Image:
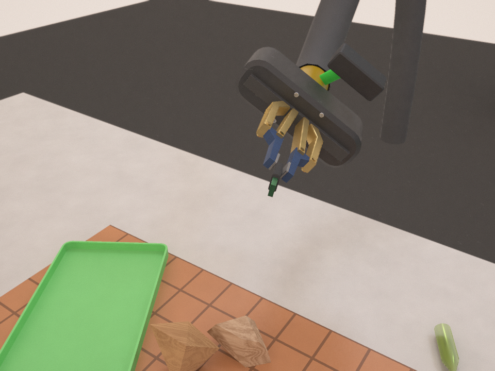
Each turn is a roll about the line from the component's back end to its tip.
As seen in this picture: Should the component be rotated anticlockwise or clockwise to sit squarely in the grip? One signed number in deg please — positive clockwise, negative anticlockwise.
+23
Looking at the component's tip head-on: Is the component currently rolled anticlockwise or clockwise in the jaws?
anticlockwise
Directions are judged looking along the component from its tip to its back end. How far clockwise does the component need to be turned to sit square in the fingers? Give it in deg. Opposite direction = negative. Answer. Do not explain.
+23
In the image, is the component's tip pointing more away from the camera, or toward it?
toward
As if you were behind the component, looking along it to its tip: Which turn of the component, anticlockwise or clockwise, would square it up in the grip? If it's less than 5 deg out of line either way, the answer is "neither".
anticlockwise
